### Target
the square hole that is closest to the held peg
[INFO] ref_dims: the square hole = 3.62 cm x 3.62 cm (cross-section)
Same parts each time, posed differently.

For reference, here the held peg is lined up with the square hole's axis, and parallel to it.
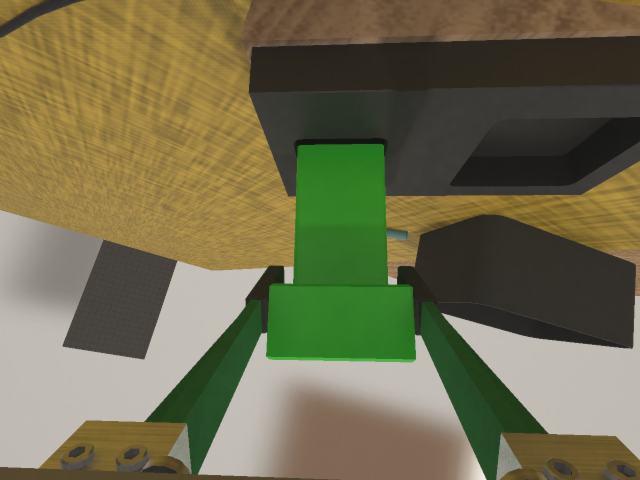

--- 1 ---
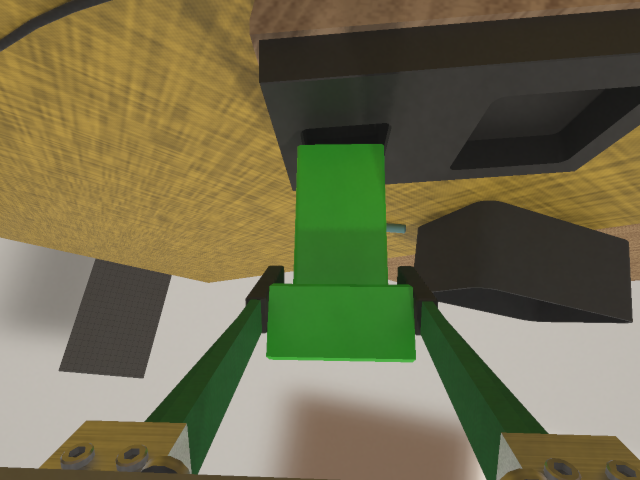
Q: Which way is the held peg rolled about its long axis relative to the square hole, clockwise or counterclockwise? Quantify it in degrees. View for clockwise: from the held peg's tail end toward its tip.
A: 0°
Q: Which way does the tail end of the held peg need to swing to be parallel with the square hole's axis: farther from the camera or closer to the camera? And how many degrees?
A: 1° closer
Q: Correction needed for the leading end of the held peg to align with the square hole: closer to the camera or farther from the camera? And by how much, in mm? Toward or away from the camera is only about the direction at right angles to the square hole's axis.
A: 3.5 mm farther
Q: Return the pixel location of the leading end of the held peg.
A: (340, 164)
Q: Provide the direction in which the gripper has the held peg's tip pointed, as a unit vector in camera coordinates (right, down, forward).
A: [0.01, -0.97, 0.25]
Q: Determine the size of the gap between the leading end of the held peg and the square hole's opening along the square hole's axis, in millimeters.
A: 8.9

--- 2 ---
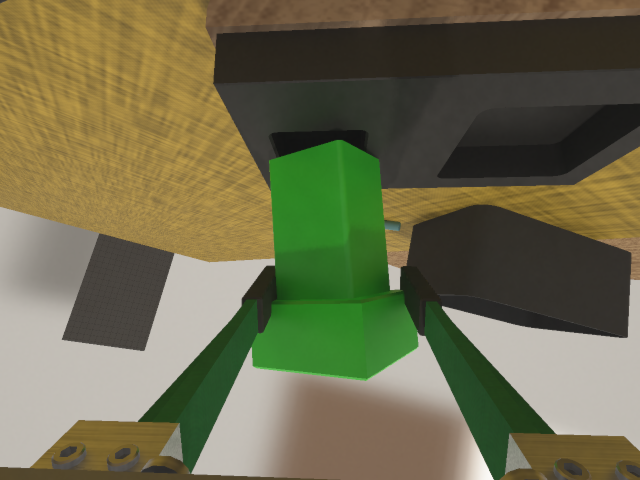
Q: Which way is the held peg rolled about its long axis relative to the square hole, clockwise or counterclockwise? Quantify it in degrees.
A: 31° counterclockwise
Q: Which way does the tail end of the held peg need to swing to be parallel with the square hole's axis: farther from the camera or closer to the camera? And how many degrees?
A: 7° closer
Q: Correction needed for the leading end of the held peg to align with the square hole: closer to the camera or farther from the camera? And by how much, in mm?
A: 0.4 mm closer
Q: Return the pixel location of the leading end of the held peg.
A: (325, 160)
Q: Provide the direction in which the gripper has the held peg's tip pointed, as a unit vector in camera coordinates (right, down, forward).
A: [-0.07, -0.99, 0.09]
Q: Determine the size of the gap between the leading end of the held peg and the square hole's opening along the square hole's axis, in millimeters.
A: 2.9

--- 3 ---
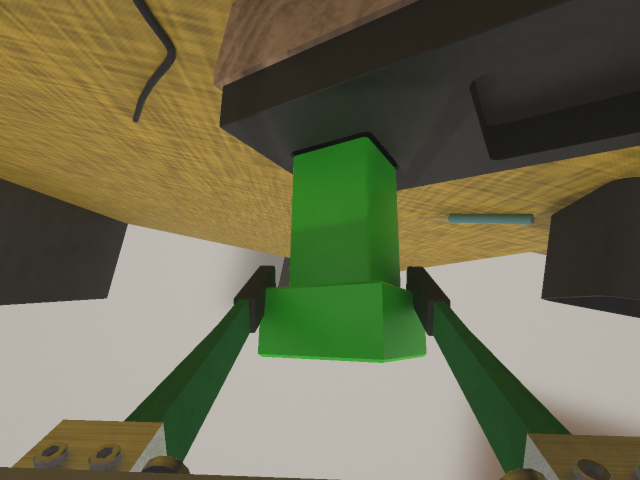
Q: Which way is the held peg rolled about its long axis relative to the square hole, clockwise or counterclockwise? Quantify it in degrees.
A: 0°
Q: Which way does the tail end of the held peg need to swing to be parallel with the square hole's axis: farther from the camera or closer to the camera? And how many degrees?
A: 0°
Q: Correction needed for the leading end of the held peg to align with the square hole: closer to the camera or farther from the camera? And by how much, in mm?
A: 0.0 mm
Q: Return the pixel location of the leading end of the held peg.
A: (346, 164)
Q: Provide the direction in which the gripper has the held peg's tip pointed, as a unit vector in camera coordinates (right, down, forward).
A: [0.01, -0.97, 0.25]
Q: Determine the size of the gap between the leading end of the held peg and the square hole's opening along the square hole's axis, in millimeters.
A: 1.3

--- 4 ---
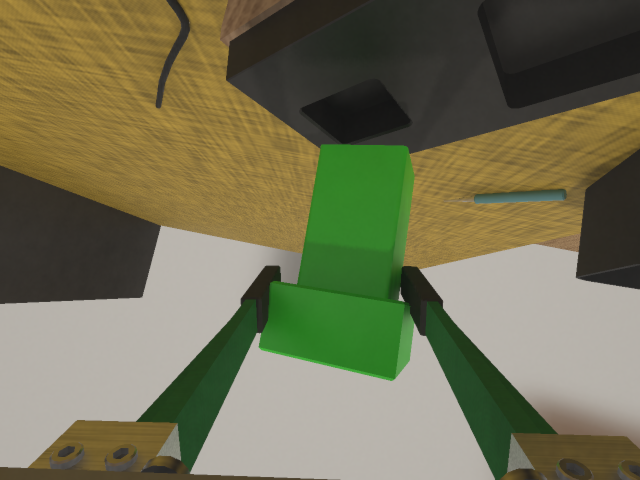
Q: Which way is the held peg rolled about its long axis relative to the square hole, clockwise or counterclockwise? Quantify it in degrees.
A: 17° clockwise
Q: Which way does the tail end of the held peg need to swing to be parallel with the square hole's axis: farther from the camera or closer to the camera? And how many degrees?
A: 5° closer
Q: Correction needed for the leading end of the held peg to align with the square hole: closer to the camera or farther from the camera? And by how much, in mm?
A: 3.1 mm closer
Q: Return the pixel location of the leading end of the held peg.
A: (370, 162)
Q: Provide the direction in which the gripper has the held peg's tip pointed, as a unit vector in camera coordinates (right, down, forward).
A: [0.16, -0.98, 0.14]
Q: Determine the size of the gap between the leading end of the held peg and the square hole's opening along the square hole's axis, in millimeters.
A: 20.0

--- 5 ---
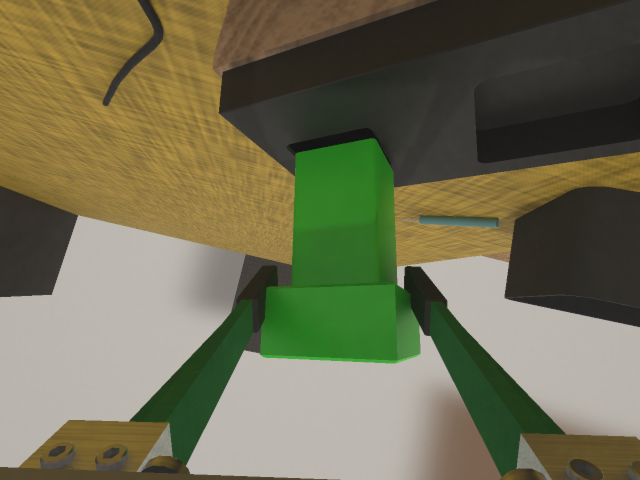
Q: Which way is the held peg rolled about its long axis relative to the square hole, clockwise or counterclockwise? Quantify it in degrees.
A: 1° clockwise
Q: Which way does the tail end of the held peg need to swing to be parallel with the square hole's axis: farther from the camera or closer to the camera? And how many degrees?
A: 0°
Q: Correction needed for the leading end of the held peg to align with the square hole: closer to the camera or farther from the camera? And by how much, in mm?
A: 0.1 mm farther
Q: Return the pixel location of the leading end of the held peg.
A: (346, 163)
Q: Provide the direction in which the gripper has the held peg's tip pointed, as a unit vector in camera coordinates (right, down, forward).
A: [0.01, -0.97, 0.25]
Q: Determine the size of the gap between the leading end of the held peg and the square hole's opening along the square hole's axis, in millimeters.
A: 3.4

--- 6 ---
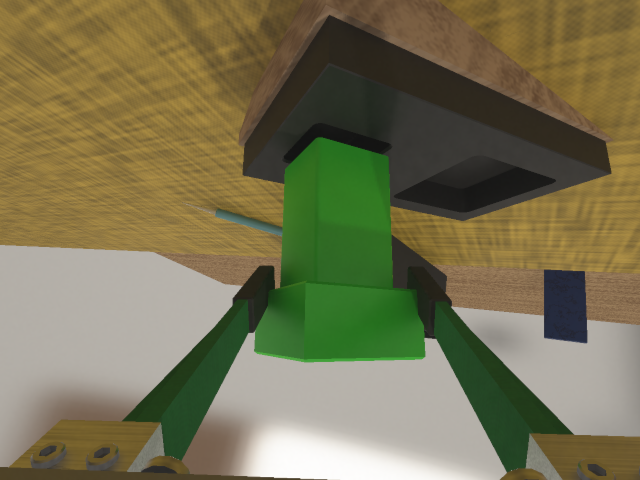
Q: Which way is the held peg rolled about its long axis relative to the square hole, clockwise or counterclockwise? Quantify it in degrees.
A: 0°
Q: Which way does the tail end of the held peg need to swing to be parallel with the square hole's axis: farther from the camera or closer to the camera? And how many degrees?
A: 0°
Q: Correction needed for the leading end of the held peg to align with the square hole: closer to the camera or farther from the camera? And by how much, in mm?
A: 0.0 mm
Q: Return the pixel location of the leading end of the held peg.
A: (334, 164)
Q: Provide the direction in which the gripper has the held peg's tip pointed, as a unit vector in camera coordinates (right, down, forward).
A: [0.01, -0.97, 0.25]
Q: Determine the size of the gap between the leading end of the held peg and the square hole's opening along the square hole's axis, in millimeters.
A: 5.1
